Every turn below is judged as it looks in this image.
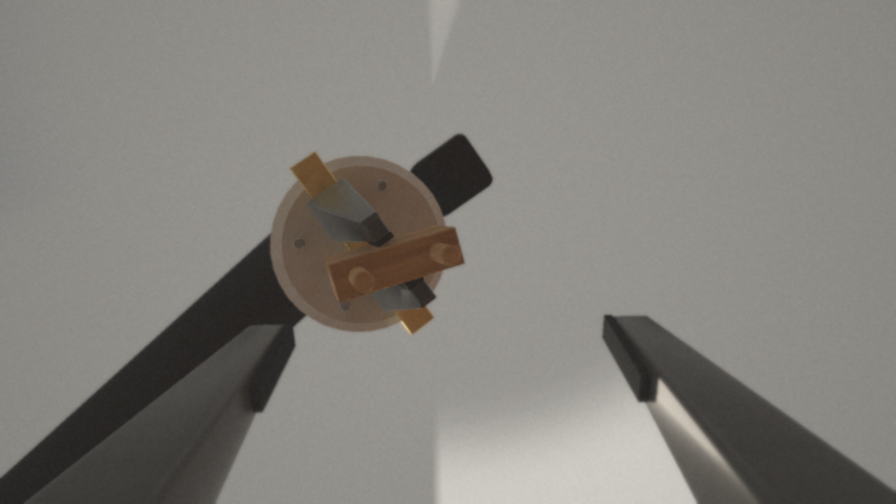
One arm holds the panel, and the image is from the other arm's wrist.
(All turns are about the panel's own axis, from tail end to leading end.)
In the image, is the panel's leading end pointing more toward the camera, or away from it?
toward

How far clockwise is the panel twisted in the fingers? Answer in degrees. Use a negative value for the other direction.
20
